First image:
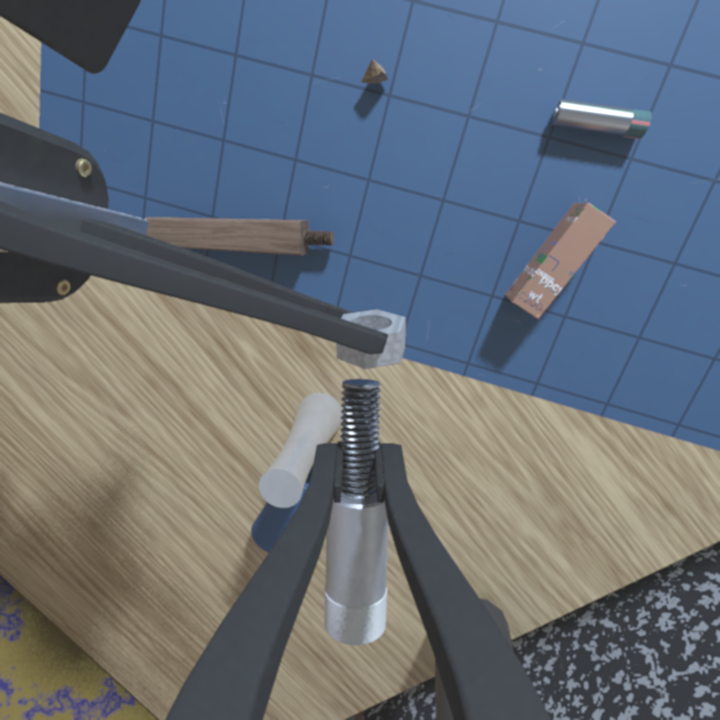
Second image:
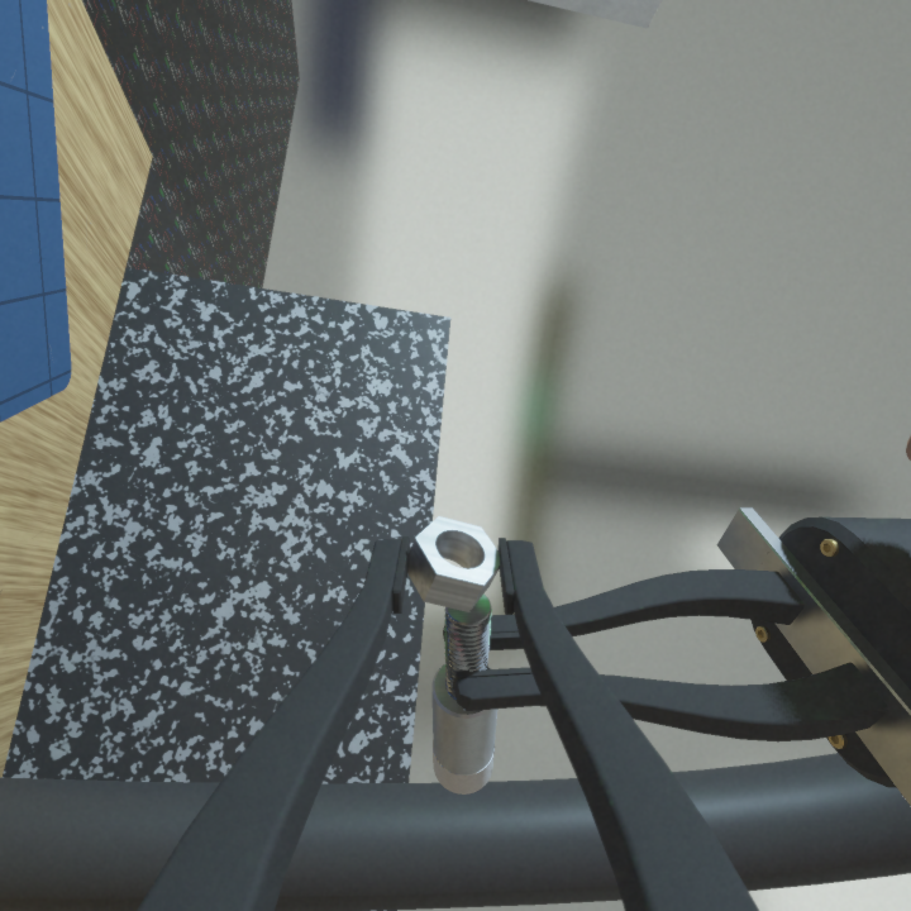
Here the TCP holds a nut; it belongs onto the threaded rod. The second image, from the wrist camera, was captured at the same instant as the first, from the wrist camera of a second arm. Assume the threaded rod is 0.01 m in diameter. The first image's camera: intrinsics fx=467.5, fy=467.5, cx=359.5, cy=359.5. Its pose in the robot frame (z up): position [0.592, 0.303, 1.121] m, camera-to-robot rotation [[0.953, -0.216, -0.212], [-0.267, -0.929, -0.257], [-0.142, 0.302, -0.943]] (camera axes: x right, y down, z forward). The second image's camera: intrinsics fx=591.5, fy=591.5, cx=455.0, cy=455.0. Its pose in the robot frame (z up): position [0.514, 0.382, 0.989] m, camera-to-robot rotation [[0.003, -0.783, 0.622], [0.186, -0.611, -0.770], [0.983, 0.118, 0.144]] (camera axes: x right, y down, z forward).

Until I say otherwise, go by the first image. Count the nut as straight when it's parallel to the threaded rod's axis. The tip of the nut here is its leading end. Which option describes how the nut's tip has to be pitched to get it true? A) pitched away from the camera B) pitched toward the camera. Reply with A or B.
B
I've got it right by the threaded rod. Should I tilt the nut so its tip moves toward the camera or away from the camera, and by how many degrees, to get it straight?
Tip toward the camera, 18°
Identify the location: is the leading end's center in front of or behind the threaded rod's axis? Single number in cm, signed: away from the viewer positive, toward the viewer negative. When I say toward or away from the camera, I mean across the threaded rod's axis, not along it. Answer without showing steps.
0.42
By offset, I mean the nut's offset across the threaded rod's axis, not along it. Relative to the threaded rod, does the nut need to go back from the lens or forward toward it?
Forward toward the lens, 4.2 mm.
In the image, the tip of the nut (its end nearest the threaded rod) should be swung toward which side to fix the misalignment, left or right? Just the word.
left
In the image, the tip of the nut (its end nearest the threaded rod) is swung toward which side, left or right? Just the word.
right
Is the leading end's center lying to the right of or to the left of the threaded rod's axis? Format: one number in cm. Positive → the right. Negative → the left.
0.24
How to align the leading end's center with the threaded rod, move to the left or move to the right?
left
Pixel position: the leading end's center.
[371, 353]
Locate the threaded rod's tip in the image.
[361, 381]
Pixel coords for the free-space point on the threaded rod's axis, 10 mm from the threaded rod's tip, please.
[362, 341]
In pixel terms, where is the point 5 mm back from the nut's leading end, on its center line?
[371, 335]
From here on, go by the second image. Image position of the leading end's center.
[446, 577]
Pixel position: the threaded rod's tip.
[468, 605]
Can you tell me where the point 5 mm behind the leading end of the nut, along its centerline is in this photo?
[454, 560]
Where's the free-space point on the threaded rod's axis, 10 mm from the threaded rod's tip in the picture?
[469, 572]
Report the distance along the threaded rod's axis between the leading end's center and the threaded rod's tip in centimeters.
0.66 cm
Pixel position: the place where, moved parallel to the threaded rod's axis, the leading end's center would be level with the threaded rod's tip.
[446, 599]
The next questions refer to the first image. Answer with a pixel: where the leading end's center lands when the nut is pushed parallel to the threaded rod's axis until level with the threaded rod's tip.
[370, 379]
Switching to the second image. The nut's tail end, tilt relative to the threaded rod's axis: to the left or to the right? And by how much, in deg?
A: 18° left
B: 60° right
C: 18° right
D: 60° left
C
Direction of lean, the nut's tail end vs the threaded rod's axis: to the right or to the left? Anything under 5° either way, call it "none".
right
